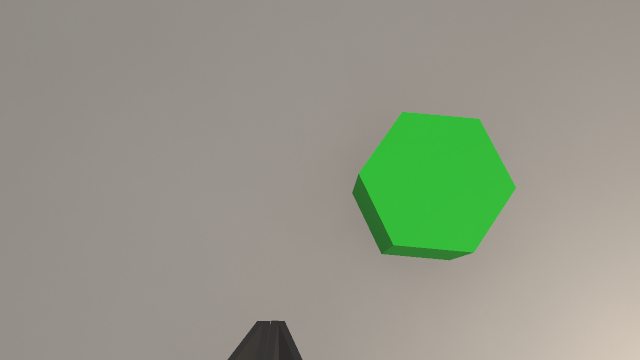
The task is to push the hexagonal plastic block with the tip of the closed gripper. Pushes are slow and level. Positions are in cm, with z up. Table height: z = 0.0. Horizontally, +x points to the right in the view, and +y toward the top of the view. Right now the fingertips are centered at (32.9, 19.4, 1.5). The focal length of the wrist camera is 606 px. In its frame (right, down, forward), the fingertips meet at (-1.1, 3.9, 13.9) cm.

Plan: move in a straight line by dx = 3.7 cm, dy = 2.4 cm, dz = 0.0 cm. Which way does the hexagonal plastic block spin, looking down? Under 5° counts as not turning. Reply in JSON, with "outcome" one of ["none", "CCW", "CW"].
{"outcome": "CCW"}
